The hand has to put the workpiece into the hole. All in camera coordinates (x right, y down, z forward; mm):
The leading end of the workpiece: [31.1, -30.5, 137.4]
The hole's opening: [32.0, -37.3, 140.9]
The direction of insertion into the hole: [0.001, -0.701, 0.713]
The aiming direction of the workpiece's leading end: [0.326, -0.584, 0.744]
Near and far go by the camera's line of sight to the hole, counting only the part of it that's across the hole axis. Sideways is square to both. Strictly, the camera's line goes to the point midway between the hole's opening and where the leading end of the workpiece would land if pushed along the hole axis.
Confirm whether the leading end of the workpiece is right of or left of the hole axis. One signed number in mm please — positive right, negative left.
-1.7

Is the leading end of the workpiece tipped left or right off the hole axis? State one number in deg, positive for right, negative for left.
14.9

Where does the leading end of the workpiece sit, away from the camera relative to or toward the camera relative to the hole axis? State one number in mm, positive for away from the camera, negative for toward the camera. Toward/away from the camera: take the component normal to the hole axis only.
1.8

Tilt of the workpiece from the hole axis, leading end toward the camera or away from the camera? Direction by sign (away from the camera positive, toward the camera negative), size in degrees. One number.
13.4
